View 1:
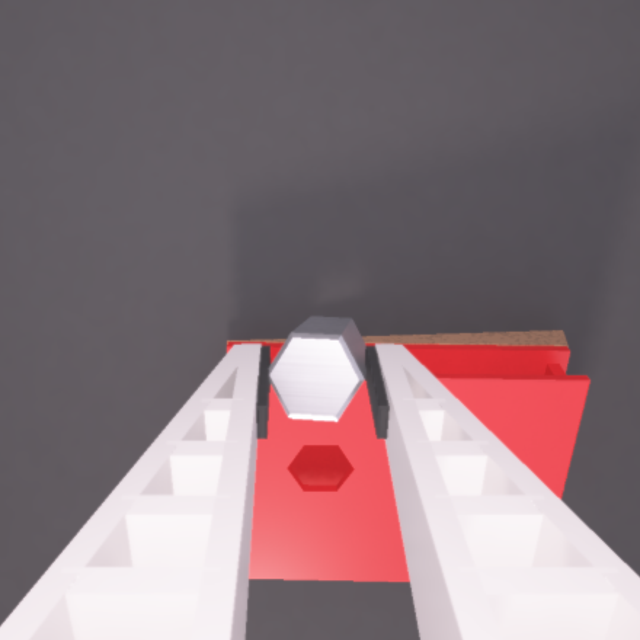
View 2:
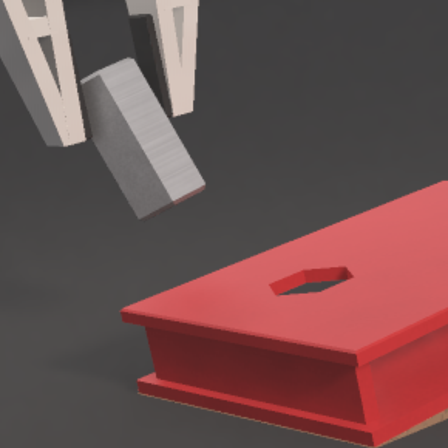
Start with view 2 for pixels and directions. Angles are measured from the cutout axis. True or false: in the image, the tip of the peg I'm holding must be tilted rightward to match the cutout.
False
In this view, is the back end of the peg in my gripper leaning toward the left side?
Yes
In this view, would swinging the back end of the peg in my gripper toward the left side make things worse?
Yes
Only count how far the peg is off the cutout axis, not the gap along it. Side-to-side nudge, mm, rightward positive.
21.7 mm
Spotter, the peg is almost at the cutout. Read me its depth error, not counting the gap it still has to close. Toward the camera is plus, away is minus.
-32.6 mm
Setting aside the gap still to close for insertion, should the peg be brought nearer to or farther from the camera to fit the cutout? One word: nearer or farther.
nearer
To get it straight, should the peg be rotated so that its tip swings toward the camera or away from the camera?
Away from the camera
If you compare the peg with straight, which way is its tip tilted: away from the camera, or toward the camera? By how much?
Toward the camera, 13 degrees
